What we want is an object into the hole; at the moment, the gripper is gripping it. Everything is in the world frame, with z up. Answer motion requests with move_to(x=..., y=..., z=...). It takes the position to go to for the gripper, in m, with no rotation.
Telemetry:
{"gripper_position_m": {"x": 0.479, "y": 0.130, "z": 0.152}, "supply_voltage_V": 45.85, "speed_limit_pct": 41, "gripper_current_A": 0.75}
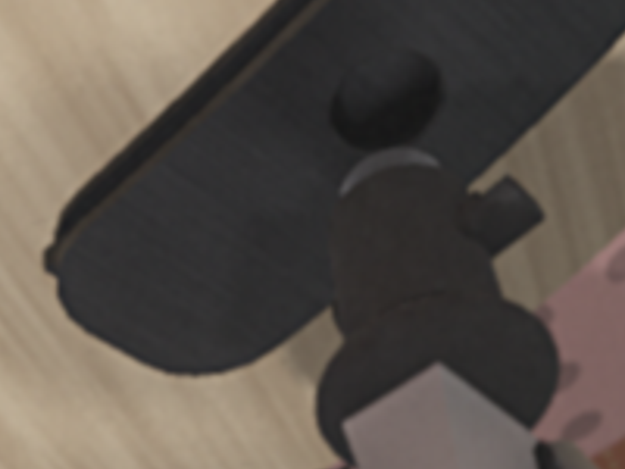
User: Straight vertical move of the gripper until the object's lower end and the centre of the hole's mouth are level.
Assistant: move_to(x=0.479, y=0.130, z=0.145)
